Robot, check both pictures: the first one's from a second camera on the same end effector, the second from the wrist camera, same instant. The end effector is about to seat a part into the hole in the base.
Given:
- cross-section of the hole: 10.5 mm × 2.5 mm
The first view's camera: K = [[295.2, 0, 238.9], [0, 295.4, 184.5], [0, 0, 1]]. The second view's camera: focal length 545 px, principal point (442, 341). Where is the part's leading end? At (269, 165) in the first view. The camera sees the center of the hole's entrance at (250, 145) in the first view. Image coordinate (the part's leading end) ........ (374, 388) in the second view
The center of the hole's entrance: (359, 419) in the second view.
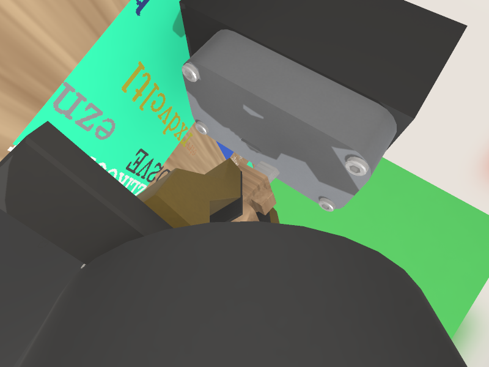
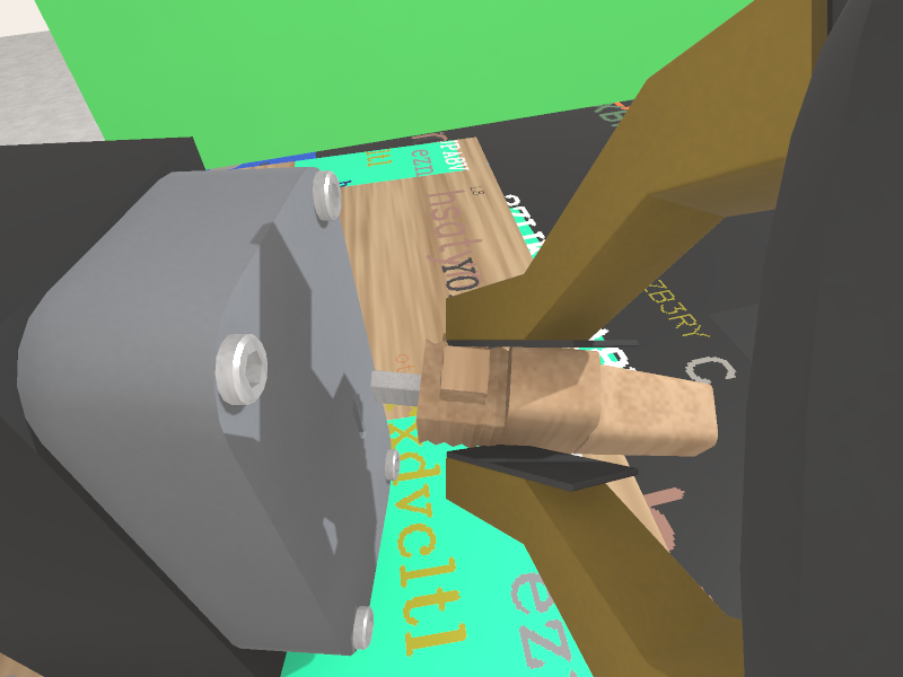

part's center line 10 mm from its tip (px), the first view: (252, 183)
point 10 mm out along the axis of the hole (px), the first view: (236, 163)
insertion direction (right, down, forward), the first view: [0.58, -0.75, 0.33]
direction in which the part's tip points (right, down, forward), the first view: [0.68, -0.67, 0.30]
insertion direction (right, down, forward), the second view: [-0.99, 0.00, 0.12]
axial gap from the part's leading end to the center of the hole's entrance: 5.4 mm
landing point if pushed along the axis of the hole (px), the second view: (339, 388)
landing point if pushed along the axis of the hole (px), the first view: (277, 155)

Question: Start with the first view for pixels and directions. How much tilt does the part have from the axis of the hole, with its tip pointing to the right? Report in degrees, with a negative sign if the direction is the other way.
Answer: 7

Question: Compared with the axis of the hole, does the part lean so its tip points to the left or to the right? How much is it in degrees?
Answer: 7° right

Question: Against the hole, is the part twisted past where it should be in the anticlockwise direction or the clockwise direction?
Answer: anticlockwise

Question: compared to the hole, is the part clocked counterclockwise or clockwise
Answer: counterclockwise

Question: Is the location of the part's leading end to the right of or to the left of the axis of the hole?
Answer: right

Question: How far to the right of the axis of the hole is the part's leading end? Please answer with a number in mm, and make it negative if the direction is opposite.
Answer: 10.8

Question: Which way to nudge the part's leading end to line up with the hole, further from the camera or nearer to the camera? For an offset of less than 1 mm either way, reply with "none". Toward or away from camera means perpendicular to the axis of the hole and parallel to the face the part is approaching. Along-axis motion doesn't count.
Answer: further
